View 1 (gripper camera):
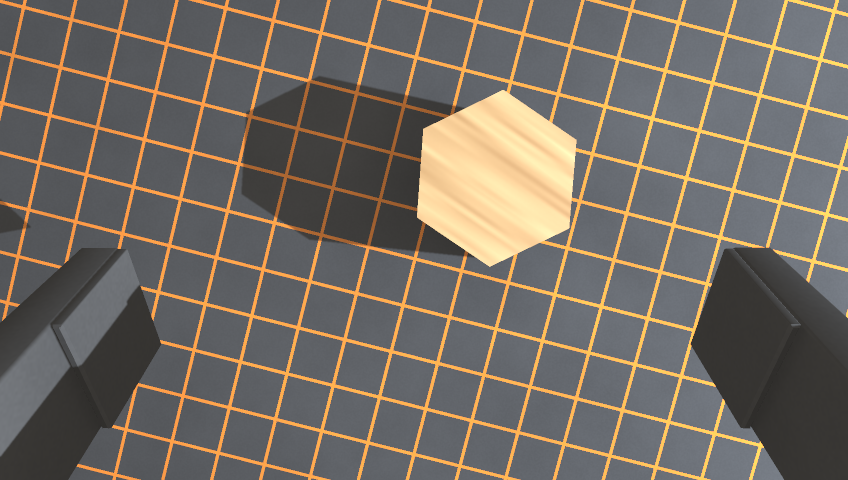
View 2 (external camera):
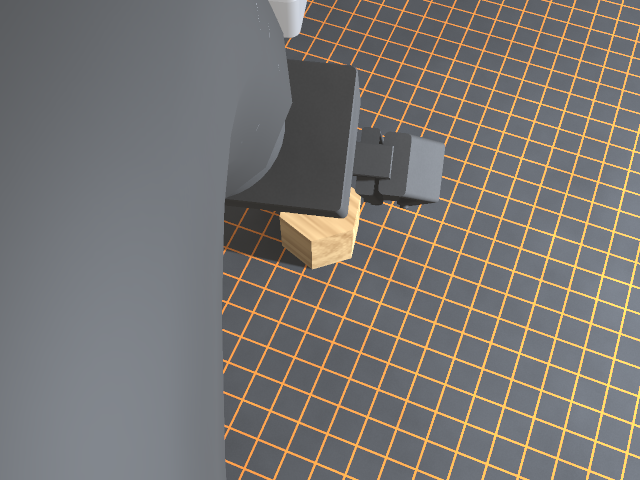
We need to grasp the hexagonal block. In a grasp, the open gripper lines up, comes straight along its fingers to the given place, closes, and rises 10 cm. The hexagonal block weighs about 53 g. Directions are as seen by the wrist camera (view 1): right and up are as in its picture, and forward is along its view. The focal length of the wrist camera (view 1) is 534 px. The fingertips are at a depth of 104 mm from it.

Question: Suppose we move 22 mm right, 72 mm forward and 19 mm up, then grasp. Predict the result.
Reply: It slips out as the fingers close.

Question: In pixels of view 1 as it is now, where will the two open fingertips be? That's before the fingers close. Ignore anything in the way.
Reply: [327, 217] and [658, 217]

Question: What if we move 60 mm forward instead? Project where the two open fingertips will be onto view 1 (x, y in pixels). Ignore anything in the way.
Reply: [248, 277] and [601, 276]

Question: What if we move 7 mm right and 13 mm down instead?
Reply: [184, 364] and [743, 364]

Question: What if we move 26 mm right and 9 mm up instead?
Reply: [280, 253] and [839, 252]

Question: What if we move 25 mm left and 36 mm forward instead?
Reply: [124, 283] and [539, 283]

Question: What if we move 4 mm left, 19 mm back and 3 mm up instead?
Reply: [62, 292] and [745, 292]

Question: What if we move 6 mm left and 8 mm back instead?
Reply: [92, 303] and [695, 302]
